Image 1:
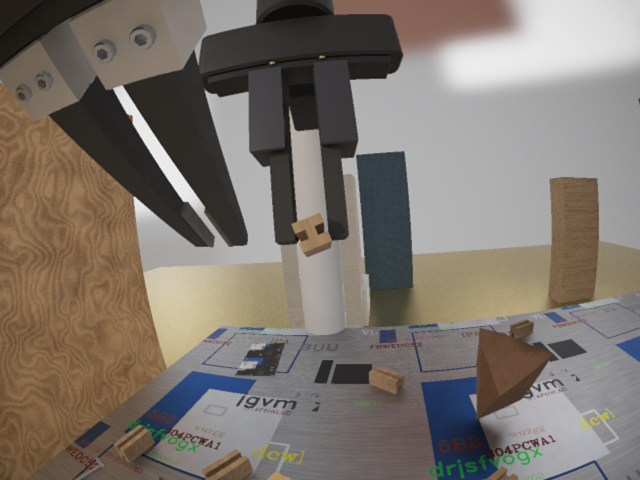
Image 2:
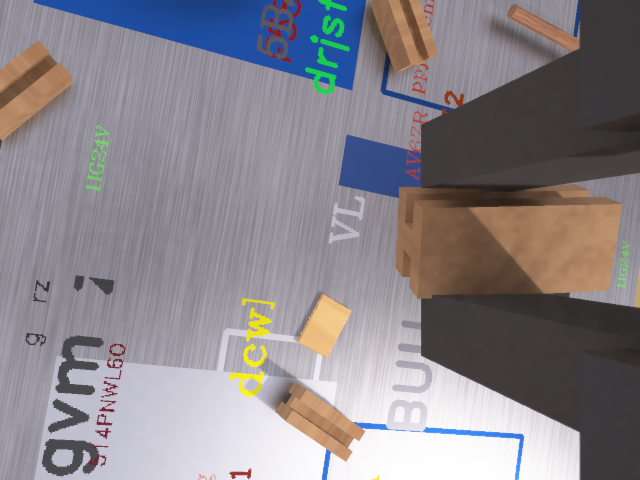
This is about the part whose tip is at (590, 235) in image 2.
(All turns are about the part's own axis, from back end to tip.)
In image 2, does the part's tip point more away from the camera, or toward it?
Away
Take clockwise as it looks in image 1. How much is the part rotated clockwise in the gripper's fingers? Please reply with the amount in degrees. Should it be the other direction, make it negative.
-17
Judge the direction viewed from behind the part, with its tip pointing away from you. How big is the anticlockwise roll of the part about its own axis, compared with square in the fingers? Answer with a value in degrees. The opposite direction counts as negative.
-17
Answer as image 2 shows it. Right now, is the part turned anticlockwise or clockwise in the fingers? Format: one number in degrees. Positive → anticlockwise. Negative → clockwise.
-17
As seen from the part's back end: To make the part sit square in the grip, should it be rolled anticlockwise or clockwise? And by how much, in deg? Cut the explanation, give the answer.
Anticlockwise, 17°
